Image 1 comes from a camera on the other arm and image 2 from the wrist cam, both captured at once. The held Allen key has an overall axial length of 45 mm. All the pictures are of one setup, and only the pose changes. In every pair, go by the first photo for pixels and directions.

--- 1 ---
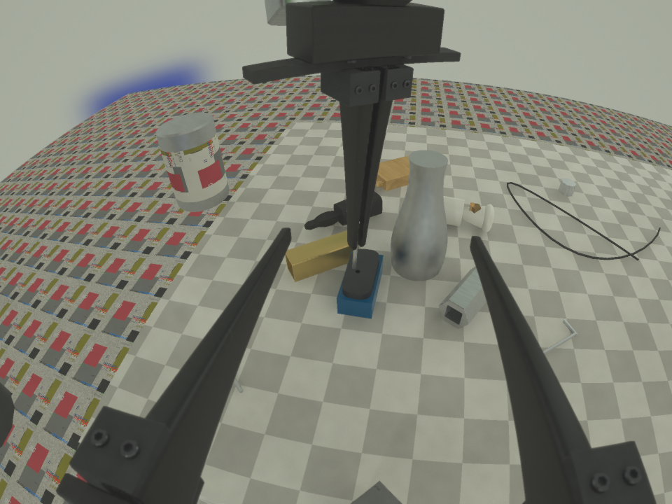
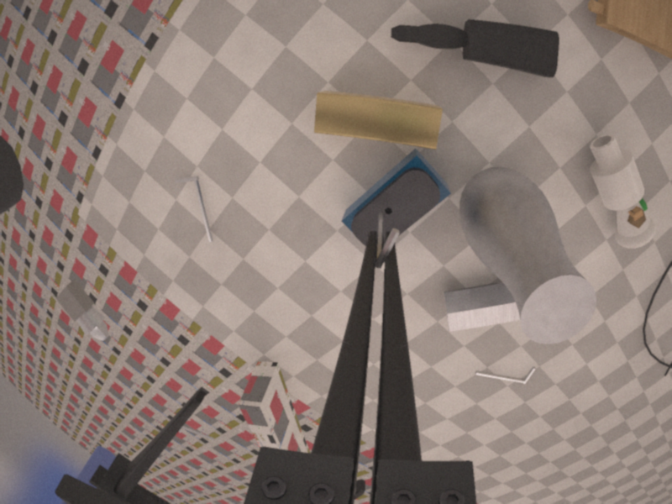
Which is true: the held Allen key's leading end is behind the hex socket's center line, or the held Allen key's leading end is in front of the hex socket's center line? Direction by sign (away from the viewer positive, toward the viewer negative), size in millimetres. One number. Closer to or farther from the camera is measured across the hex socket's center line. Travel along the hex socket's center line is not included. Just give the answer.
-2
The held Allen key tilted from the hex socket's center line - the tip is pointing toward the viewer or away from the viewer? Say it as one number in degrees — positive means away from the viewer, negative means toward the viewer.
1
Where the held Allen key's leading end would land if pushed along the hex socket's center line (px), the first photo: (354, 273)
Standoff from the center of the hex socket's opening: 6 mm

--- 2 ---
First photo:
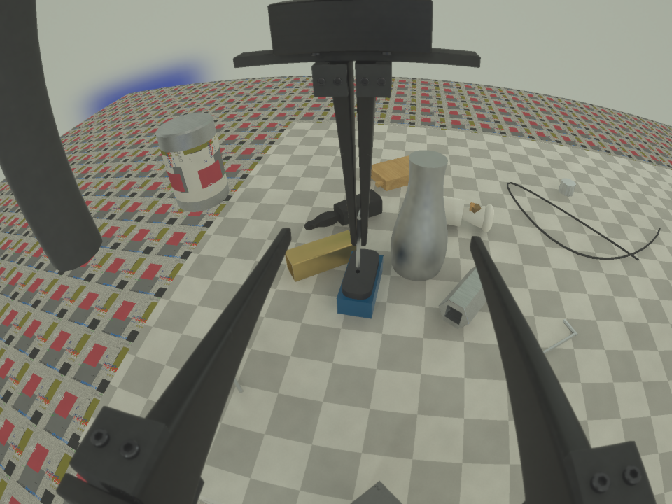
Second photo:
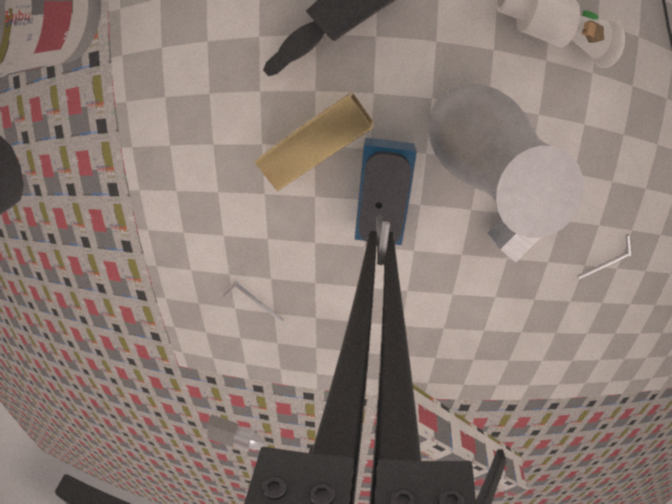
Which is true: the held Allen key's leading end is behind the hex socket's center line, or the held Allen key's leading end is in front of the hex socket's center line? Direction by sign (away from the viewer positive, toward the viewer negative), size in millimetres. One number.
-3
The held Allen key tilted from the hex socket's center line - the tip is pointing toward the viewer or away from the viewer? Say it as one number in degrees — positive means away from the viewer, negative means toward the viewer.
-3
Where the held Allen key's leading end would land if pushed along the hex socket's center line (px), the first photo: (358, 274)
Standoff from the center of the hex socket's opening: 8 mm

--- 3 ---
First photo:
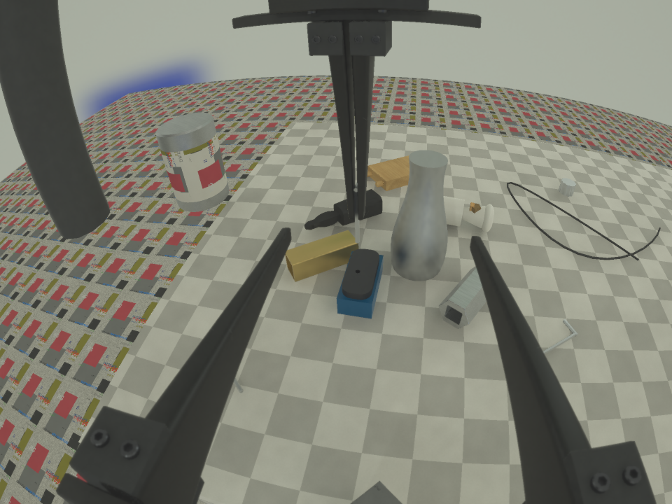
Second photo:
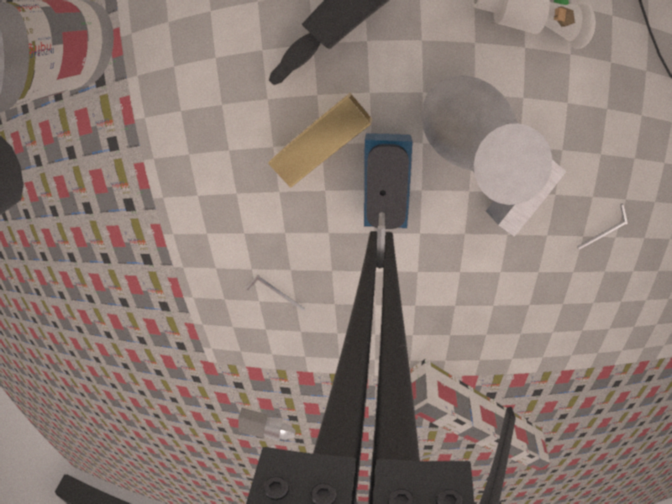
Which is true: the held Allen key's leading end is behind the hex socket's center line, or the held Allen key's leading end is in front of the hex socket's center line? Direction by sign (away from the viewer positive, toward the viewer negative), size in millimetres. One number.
0
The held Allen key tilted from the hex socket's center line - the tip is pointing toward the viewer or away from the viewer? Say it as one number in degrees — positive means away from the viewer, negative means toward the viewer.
0
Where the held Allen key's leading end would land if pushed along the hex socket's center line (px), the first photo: (357, 271)
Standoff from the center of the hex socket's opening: 28 mm

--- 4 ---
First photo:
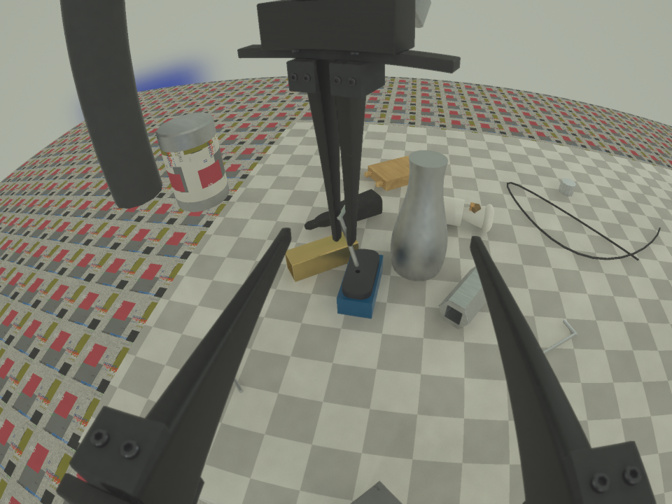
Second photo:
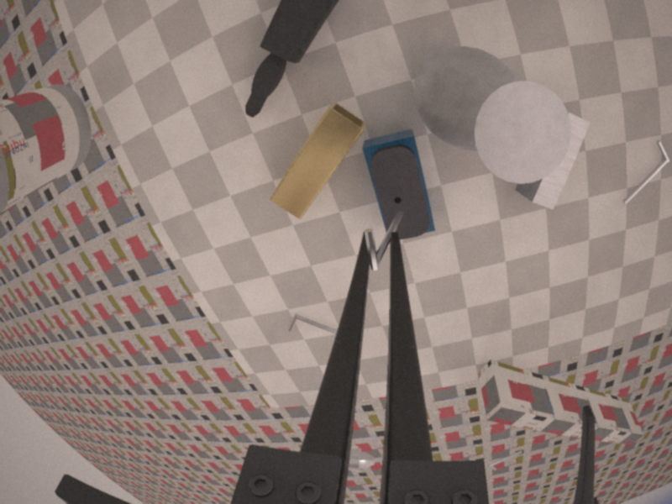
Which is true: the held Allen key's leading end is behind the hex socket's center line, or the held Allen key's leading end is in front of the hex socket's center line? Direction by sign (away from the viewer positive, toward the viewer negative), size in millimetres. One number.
-3
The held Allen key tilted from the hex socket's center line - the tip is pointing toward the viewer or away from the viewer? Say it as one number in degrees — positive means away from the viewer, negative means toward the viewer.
-4
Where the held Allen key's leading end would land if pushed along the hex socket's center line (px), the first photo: (357, 274)
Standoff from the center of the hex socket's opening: 9 mm
